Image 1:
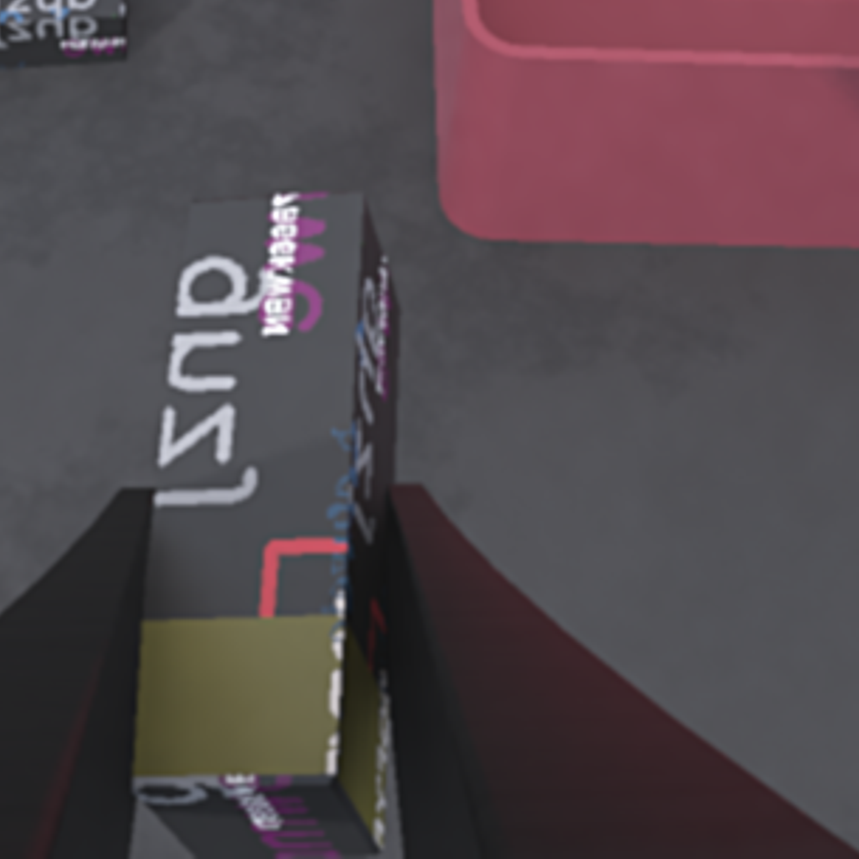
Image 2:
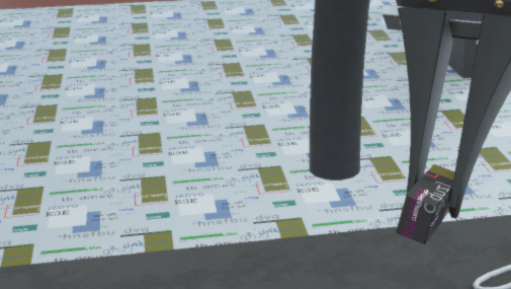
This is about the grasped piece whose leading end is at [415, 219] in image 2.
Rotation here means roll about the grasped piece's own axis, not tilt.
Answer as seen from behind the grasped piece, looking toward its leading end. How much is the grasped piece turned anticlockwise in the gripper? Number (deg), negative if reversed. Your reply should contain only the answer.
+12
